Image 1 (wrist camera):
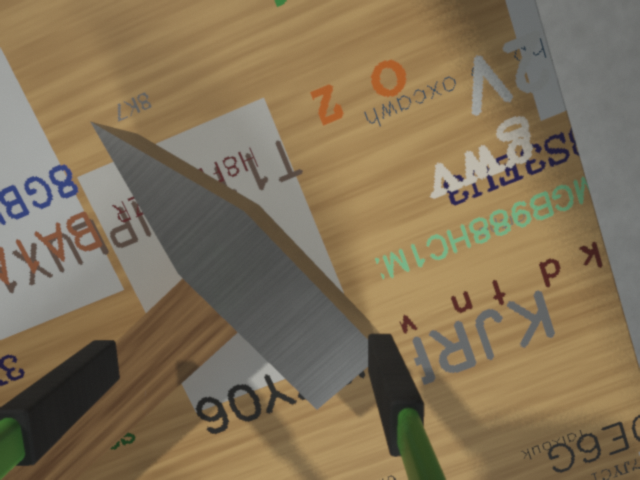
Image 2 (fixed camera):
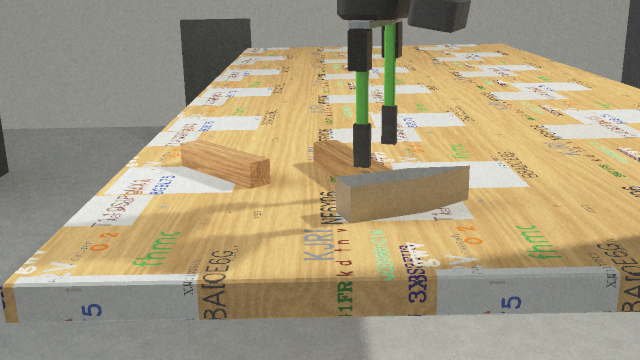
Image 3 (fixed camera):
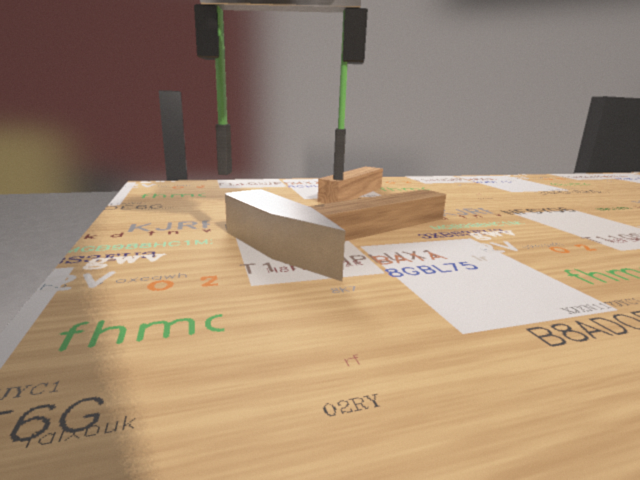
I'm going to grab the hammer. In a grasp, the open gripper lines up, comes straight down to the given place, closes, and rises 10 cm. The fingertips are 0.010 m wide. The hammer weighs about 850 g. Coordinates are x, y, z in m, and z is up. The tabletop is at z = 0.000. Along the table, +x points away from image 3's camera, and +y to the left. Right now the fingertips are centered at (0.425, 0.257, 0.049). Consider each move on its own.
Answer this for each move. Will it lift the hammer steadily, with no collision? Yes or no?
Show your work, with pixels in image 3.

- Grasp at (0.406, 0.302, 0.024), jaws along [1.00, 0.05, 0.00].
Open fingertips: (225, 201) and (203, 229)
Their height above the table: 0.024 m
Way in: clear.
The fingers overlap it by 0.008 m from their tips.
They meet a corner or a slope.
That's too steep for friction to hold.
Answer: No

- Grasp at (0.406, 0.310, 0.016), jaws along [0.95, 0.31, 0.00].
Open fingertips: (202, 210) and (207, 240)
Their height above the table: 0.016 m
Way in: clear.
Between the pads: nothing. They close 0.012 m to the side of it.
Answer: No
